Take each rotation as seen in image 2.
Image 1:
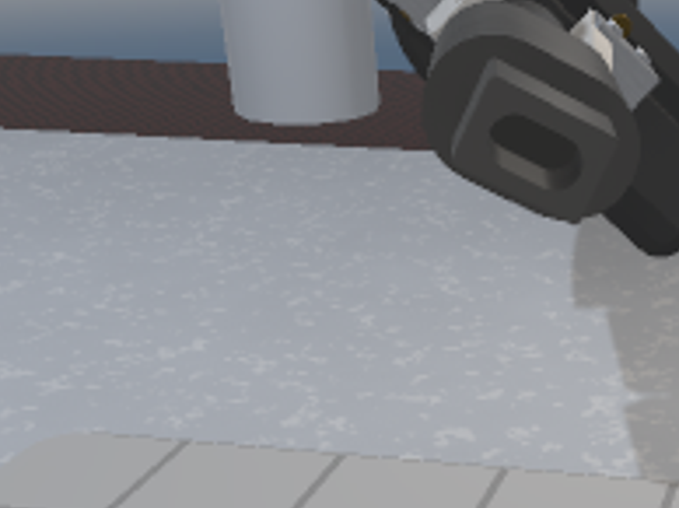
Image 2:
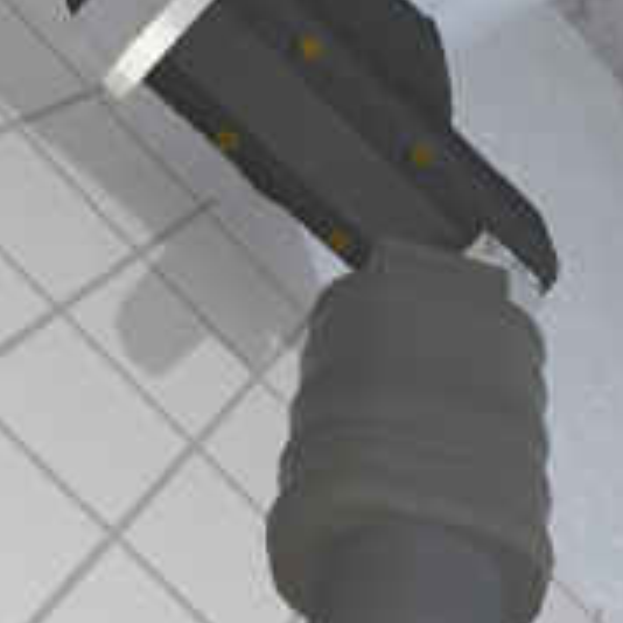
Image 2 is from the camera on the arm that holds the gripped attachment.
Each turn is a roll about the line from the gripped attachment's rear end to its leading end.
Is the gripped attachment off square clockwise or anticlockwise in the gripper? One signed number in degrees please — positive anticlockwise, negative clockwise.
-17
